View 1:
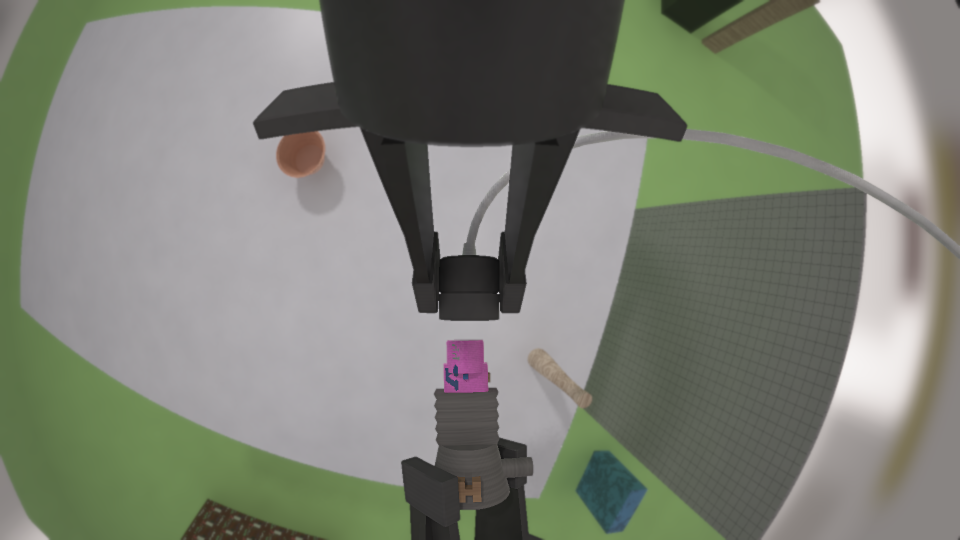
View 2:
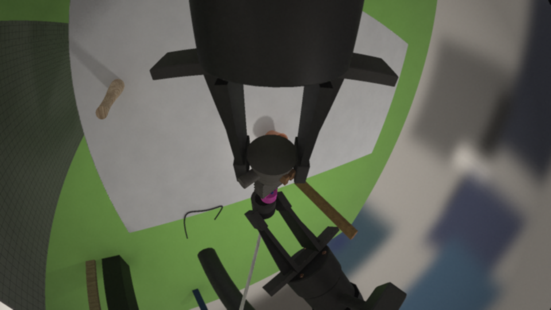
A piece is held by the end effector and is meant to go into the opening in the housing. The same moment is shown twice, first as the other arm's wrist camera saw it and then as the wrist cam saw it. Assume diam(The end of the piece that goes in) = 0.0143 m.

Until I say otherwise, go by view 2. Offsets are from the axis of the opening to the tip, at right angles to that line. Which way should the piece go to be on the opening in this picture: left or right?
left
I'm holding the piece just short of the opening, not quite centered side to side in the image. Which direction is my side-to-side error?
Rightward.
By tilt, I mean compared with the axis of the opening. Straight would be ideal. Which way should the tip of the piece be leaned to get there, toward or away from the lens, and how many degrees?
Toward the lens, 4°
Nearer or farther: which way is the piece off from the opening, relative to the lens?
Nearer
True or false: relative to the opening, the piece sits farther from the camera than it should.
False
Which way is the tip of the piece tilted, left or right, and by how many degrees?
Left, 2 degrees
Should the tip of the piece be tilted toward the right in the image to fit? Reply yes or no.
yes
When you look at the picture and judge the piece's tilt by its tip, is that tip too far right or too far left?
The tip is too far left.
